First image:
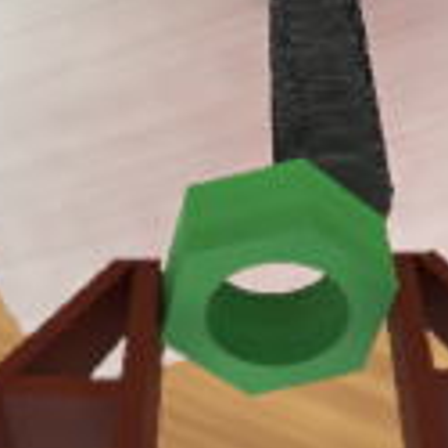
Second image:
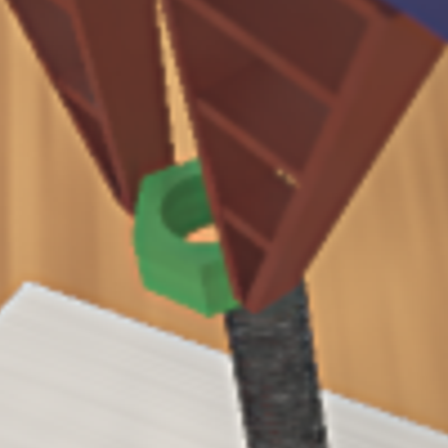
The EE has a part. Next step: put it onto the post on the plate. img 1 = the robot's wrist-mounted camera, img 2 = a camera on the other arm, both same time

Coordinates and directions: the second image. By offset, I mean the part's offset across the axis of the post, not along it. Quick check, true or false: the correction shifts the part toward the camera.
True
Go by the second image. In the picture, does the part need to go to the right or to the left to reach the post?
It needs to go to the right.
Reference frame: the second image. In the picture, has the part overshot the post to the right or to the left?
It has overshot to the left.
